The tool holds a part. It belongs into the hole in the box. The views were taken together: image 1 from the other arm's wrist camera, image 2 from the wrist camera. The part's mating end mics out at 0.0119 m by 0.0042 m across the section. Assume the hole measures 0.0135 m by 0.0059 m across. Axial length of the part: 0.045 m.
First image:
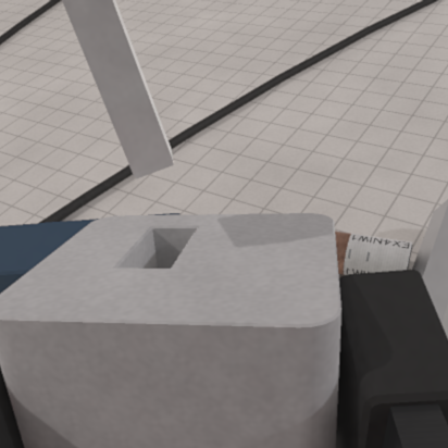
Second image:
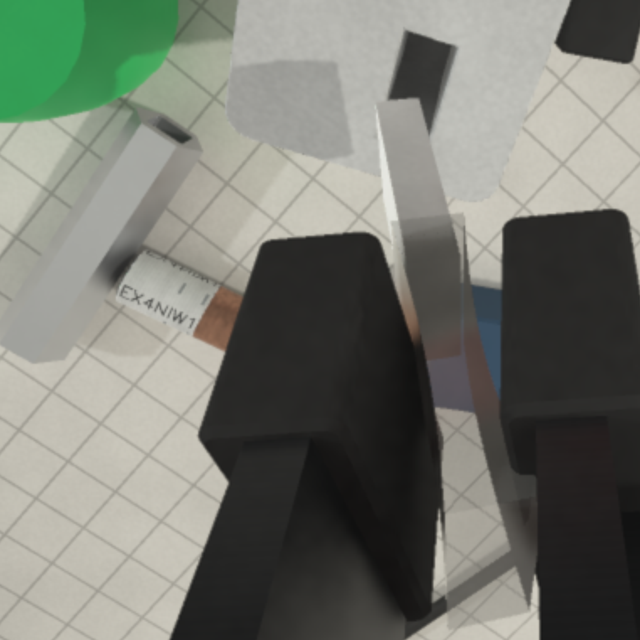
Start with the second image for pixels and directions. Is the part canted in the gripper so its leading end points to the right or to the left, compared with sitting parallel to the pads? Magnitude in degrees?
left, 13.0°

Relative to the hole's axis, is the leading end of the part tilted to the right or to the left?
left

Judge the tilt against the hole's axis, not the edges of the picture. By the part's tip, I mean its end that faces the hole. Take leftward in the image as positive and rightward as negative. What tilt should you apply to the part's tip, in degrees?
-15.9°
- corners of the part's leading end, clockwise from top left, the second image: (375, 101), (416, 98), (420, 188), (383, 192)
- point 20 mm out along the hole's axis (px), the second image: (387, 199)
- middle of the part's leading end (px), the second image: (399, 147)
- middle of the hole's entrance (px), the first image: (159, 244)
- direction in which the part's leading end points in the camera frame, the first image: [0.33, 0.87, 0.37]
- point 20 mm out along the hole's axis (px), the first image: (136, 52)

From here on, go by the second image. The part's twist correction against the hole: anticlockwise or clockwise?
The twist correction is clockwise.

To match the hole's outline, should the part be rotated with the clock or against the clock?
with

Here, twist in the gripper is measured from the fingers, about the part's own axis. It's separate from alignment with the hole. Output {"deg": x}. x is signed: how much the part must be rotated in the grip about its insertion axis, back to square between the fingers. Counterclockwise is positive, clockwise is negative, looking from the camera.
{"deg": 9.6}

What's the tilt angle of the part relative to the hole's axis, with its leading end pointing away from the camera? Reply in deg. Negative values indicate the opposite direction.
-0.2
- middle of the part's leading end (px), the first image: (156, 165)

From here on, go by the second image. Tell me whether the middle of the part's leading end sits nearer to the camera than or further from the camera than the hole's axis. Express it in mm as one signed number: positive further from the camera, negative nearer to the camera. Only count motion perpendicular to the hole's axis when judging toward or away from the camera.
1.6
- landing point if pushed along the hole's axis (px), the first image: (164, 240)
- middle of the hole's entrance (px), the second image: (415, 94)
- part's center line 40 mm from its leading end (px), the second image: (476, 497)
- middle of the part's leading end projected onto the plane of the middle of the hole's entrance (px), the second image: (410, 106)

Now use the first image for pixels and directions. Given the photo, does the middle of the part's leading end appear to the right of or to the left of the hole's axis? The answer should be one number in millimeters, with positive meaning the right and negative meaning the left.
0.6

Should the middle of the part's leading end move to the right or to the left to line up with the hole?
left
